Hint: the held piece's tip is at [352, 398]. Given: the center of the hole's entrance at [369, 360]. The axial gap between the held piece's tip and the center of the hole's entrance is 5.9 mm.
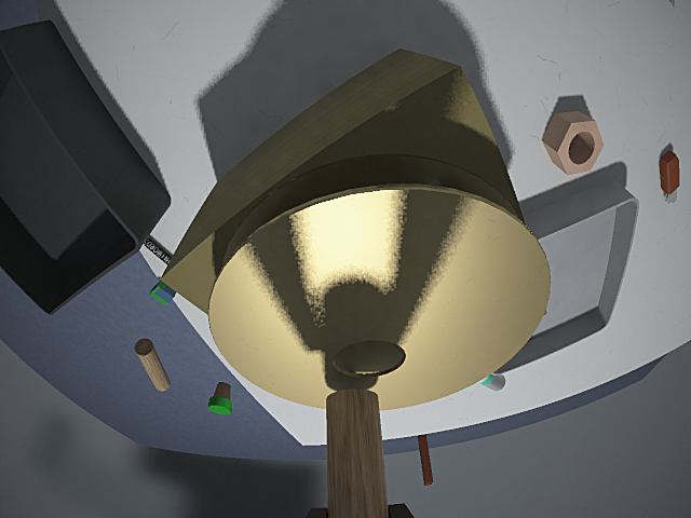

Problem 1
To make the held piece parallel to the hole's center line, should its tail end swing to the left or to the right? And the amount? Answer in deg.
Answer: 0°

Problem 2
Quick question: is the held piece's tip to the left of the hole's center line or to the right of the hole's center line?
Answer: left

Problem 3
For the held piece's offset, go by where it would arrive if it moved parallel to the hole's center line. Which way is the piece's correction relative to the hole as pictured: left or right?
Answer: Right

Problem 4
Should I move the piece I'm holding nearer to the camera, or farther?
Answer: I should move it nearer.

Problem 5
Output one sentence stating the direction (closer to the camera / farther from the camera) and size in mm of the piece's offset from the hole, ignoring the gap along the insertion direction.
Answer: The piece is 19.1 mm farther from the camera.

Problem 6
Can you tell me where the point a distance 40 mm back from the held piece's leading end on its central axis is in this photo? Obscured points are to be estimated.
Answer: [357, 499]

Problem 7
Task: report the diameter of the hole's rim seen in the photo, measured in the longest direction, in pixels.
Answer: 73 px

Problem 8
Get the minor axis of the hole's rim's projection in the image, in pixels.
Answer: 36 px

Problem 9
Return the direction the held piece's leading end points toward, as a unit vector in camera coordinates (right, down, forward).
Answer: [-0.04, -0.68, 0.73]

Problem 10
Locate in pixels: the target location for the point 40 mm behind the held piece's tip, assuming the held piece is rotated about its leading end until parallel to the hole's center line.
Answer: [357, 499]

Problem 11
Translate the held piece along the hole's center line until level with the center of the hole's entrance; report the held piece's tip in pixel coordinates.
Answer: [351, 385]
